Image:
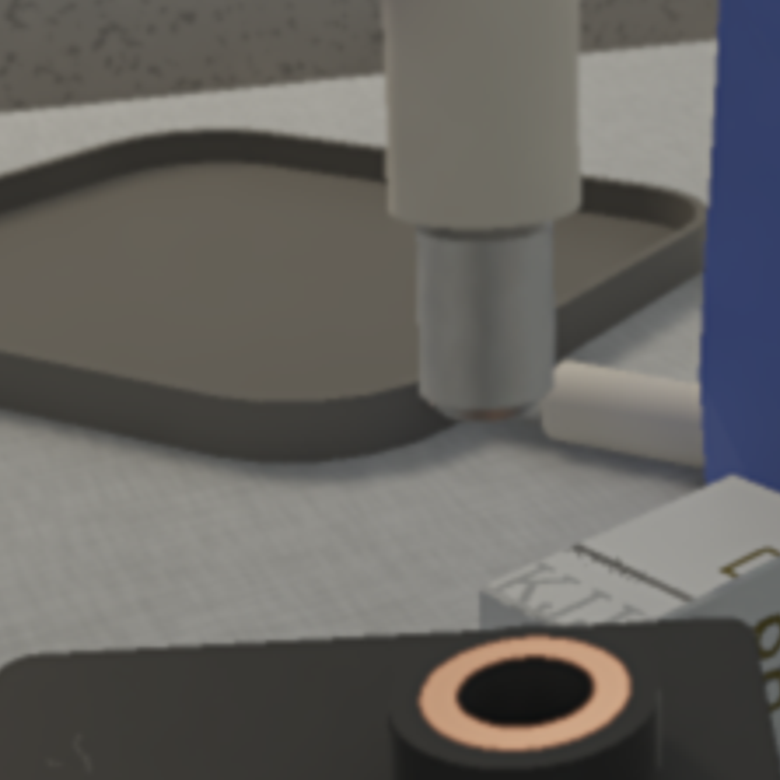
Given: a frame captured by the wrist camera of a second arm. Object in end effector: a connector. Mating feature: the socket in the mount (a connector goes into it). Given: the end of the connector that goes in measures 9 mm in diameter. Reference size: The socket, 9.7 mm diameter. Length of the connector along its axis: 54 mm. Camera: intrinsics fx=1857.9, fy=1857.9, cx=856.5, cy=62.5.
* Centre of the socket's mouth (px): (526,691)
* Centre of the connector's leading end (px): (487,405)
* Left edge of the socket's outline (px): (454,696)
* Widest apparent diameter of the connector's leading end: 93 px
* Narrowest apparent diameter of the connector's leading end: 31 px
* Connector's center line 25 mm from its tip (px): (482,42)
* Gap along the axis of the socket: 19.9 mm
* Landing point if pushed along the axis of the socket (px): (492,671)
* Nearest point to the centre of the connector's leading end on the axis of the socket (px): (522,420)
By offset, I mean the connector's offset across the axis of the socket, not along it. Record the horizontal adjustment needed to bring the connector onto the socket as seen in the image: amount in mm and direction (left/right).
2.3 mm right
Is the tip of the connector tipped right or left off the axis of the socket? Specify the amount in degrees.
Left, 0.2°
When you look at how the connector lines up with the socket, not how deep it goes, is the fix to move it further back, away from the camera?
No
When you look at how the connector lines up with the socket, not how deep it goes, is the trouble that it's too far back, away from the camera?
Yes
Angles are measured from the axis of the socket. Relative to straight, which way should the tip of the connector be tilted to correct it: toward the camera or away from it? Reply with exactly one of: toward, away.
away
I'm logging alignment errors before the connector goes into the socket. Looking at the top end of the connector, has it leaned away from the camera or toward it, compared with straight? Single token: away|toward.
away
